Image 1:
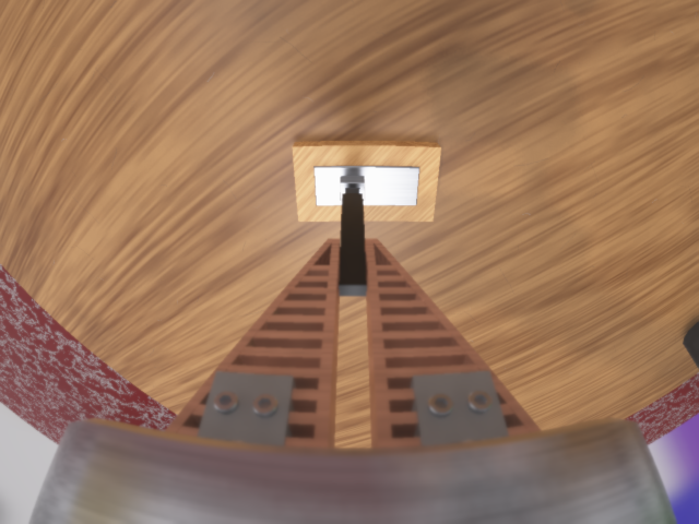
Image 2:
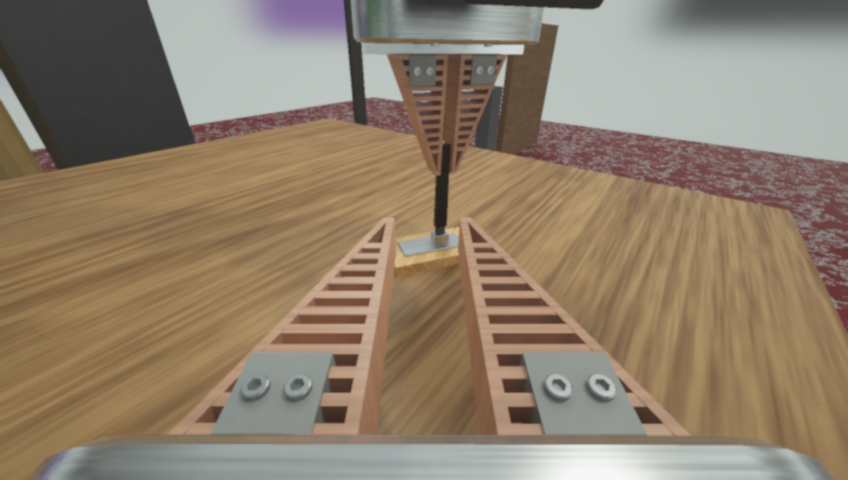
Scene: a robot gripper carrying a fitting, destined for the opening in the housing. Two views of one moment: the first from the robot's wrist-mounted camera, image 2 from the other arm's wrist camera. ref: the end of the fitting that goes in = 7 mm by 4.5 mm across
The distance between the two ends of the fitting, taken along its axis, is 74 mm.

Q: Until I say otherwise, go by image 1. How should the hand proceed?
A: It's lined up and straight, so push it straight in.

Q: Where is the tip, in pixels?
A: [352, 192]

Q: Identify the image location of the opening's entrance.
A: [352, 192]

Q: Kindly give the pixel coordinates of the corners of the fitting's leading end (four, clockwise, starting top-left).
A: [345, 188], [359, 188], [359, 196], [345, 196]

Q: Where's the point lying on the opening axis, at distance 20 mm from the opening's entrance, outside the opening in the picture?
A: [352, 210]

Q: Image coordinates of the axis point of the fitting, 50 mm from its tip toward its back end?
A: [352, 249]

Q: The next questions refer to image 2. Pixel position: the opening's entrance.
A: [439, 232]

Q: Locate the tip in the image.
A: [439, 232]

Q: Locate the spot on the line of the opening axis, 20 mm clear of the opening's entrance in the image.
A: [440, 211]

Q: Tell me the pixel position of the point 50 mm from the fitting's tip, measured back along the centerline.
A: [442, 175]

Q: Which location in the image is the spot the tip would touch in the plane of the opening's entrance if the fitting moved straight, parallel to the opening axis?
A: [439, 232]

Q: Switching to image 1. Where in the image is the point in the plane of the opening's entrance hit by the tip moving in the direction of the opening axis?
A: [352, 192]

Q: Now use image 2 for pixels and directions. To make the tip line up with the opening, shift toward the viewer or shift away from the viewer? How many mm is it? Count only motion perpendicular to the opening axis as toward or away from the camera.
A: 0.0 mm

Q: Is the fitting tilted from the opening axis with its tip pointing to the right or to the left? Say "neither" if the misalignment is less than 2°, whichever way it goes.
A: neither
